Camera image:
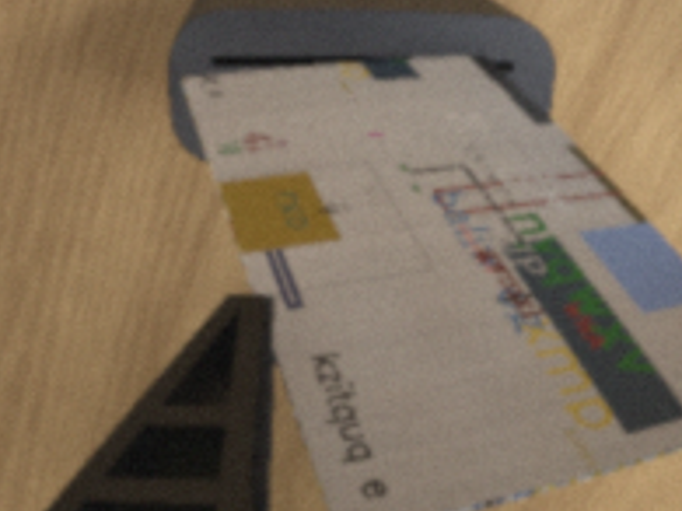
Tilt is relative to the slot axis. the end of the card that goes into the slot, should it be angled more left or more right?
right

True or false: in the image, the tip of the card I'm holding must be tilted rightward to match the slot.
True

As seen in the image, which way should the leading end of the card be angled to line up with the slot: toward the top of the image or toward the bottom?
bottom

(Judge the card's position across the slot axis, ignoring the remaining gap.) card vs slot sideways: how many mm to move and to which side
5.2 mm, right

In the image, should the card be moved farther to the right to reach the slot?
Yes

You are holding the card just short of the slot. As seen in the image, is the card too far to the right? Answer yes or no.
No

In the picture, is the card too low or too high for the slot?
It's too high in the picture.
